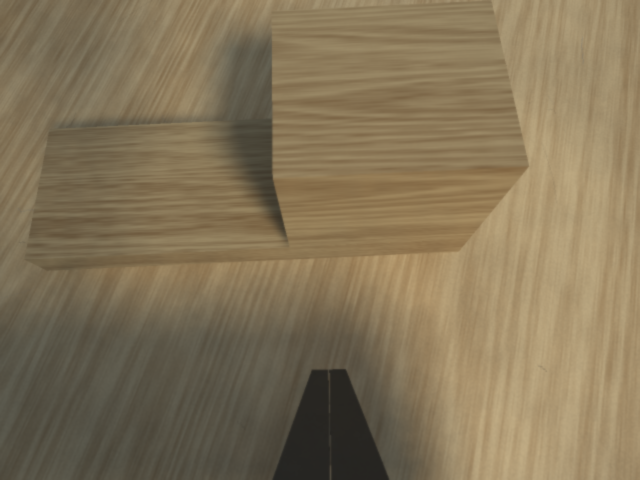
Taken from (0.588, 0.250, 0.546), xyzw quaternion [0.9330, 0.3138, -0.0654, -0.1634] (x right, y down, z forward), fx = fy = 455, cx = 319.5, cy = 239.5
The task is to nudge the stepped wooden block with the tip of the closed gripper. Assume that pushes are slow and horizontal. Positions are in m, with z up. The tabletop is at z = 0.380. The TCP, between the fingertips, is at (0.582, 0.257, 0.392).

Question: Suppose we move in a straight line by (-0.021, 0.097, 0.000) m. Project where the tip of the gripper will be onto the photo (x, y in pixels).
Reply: (434, 138)

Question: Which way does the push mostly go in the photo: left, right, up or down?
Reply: up

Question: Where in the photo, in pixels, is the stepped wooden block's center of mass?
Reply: (321, 160)

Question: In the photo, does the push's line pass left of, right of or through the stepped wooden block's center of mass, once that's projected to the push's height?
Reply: Right of it

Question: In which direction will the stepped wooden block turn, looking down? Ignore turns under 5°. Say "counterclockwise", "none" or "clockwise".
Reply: counterclockwise

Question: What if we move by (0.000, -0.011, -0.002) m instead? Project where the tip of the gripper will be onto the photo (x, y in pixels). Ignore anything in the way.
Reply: (308, 407)

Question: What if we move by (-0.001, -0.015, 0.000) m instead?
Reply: (299, 415)

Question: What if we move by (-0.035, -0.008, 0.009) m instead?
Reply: (226, 328)

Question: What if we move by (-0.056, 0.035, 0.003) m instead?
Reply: (264, 202)

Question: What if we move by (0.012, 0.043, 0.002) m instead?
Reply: (432, 295)
